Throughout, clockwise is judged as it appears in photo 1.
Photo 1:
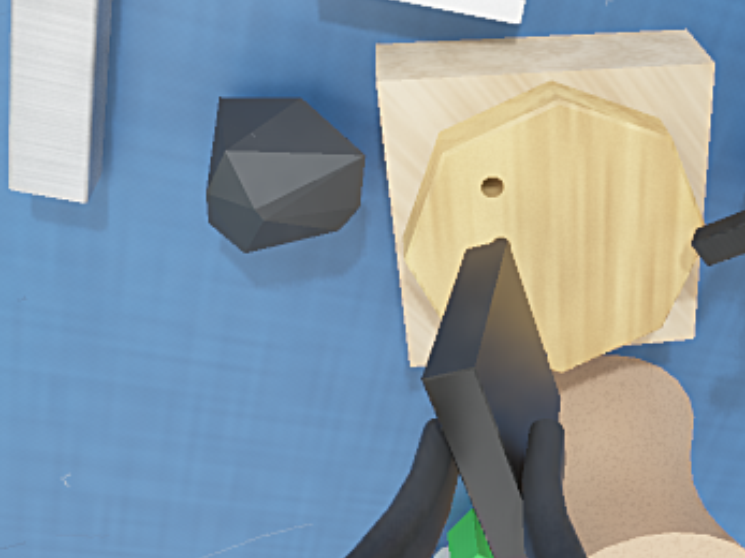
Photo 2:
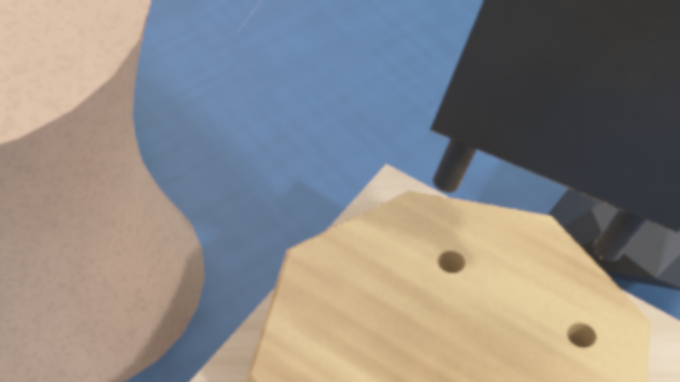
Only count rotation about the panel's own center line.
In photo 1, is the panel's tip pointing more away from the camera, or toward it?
Away

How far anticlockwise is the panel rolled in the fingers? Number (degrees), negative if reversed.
+15.1

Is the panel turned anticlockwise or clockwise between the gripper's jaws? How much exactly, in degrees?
Anticlockwise, 15.1°
